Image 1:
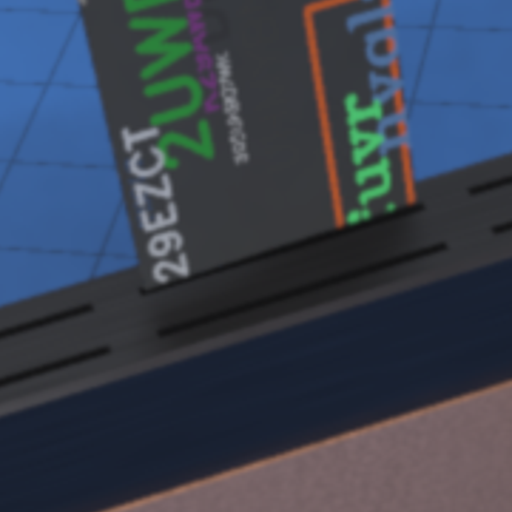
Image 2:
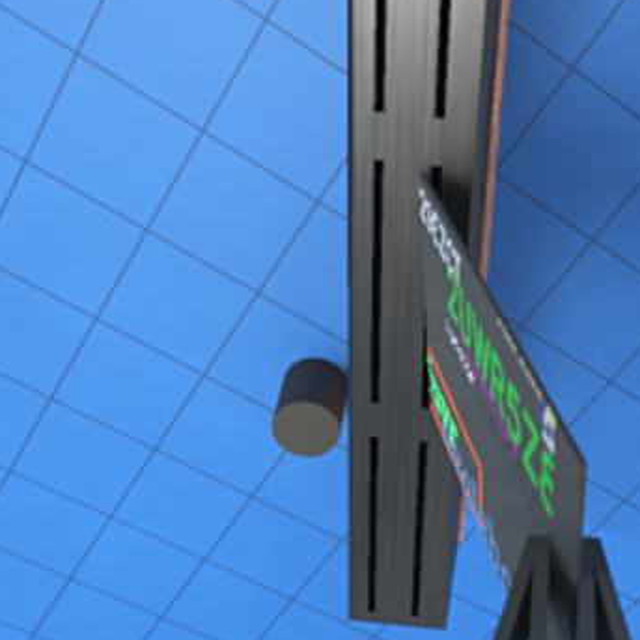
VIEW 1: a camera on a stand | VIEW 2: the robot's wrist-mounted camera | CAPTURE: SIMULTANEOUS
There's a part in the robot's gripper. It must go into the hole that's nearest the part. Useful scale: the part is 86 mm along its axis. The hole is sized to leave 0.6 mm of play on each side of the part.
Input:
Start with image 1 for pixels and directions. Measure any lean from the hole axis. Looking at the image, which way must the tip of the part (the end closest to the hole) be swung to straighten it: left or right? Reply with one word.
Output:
left
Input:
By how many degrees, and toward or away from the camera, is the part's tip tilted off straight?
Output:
20 degrees, toward the camera.
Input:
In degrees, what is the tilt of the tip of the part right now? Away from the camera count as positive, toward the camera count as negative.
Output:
-20°
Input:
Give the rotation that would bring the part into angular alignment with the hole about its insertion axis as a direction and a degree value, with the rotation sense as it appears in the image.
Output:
clockwise 5 deg
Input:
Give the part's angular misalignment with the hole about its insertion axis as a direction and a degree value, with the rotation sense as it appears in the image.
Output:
anticlockwise 5 deg
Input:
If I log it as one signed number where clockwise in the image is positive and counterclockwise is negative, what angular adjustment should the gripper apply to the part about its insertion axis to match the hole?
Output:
5°
